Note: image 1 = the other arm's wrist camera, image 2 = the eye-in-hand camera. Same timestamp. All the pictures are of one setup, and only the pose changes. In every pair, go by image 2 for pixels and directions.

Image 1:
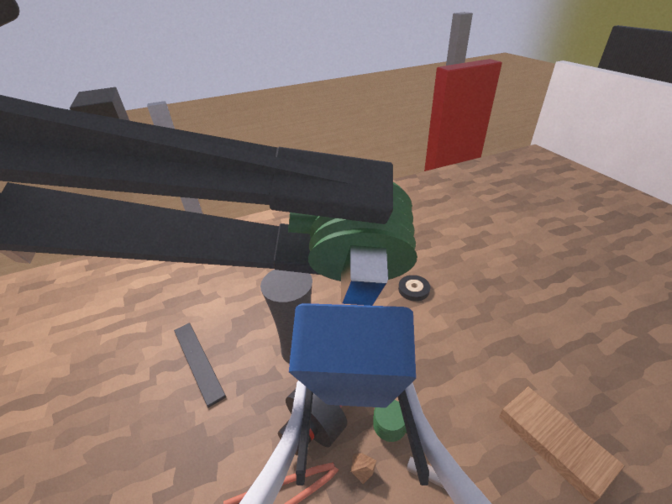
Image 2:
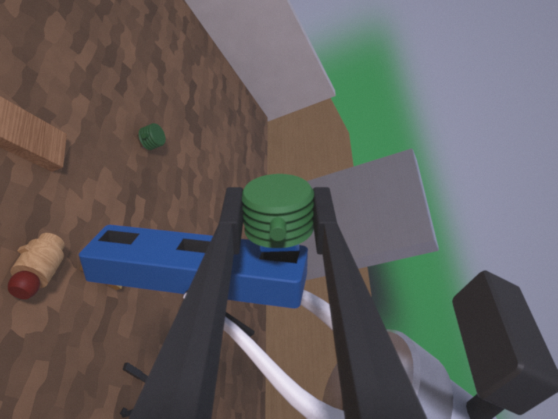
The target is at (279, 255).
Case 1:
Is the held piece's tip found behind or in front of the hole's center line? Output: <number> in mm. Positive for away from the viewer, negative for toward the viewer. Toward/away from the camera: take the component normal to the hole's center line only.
-1.7
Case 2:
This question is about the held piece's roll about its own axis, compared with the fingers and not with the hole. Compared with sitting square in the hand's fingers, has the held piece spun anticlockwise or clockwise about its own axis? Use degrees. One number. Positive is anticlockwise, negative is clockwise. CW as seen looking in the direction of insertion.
0
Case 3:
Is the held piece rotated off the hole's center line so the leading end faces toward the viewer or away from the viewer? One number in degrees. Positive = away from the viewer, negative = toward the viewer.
2

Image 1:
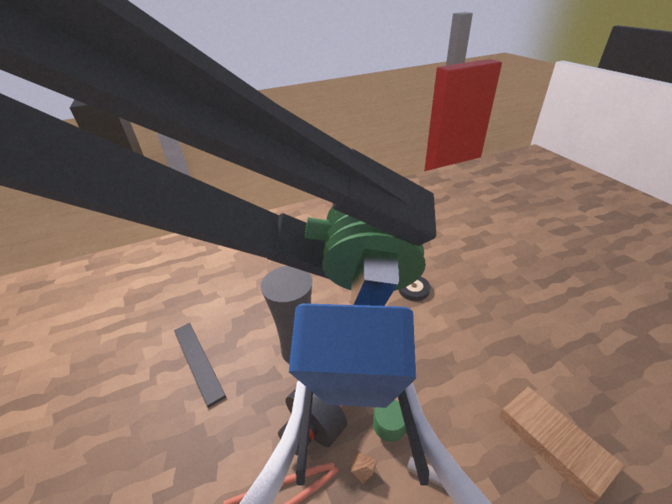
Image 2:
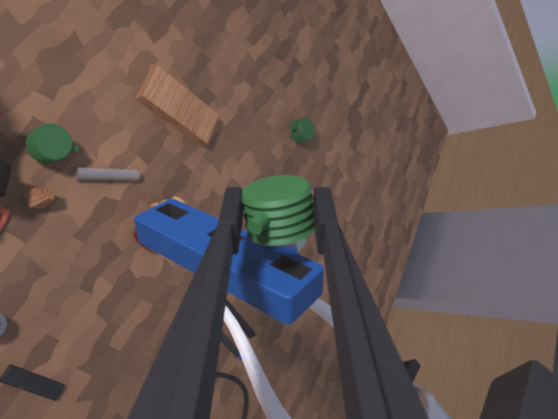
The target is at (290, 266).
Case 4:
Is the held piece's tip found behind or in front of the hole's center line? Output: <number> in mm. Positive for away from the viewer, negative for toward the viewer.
4.1
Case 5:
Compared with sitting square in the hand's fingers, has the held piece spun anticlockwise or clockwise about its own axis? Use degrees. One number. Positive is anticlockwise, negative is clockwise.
-26
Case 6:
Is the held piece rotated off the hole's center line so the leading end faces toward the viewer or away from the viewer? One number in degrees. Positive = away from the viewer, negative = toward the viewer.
-5

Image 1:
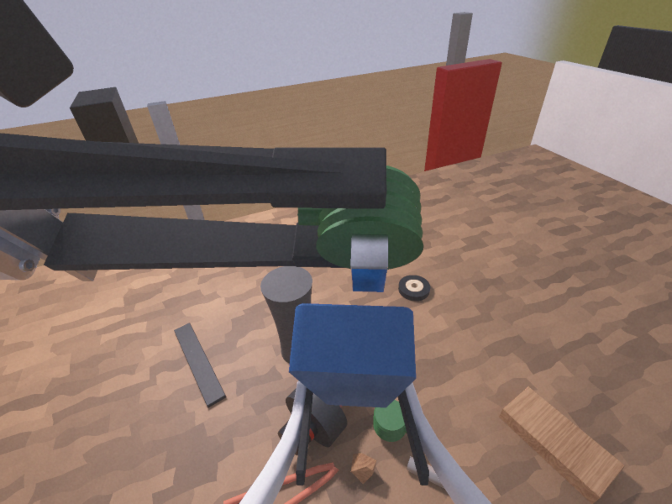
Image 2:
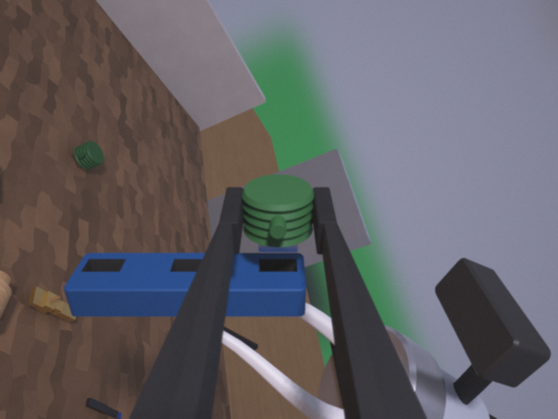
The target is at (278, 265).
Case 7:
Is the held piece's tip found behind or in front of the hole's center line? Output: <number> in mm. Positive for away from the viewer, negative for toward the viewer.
0.0
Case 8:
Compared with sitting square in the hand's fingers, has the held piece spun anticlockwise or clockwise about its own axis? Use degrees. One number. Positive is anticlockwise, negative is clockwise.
0
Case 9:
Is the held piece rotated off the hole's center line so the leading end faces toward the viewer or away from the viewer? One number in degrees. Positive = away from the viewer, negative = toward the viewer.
0

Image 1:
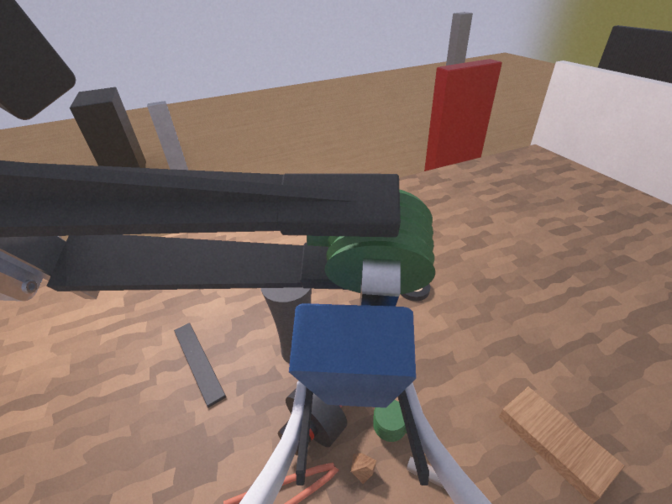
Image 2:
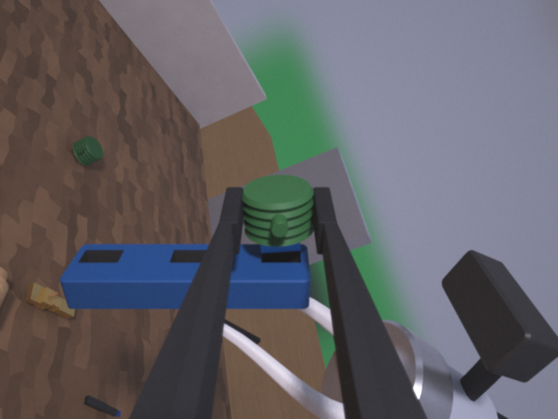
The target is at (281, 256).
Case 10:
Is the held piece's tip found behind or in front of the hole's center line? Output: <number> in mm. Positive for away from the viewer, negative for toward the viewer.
2.7
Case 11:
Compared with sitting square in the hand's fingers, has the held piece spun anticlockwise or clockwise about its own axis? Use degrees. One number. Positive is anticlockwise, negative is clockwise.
2
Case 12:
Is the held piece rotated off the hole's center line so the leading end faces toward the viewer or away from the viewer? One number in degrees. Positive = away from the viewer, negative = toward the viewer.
-2

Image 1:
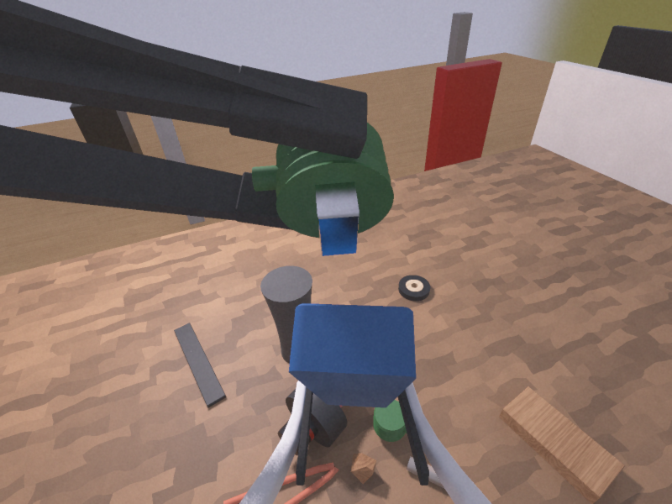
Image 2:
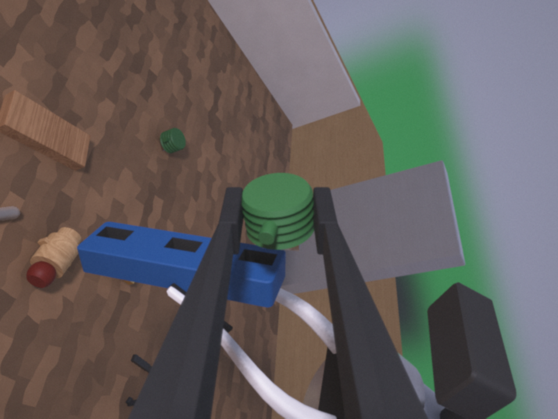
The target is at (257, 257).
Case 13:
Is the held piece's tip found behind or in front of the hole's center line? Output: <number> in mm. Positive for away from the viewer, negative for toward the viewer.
-12.1
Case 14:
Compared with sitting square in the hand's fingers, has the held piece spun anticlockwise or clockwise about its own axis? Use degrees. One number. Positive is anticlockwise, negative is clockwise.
-13
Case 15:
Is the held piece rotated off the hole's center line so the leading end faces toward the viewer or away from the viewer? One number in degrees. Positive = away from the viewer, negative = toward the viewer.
7
